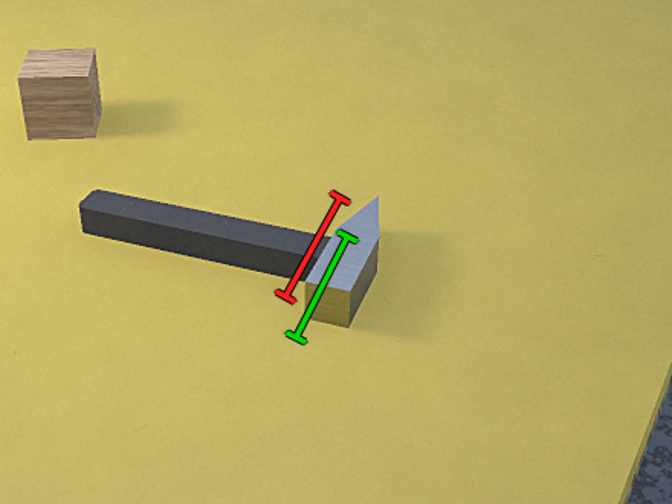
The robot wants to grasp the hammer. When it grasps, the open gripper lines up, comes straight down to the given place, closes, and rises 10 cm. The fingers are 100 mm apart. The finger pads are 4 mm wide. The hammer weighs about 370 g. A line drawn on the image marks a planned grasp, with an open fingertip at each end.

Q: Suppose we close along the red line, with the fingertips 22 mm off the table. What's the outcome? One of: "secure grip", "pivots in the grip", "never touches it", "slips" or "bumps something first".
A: never touches it
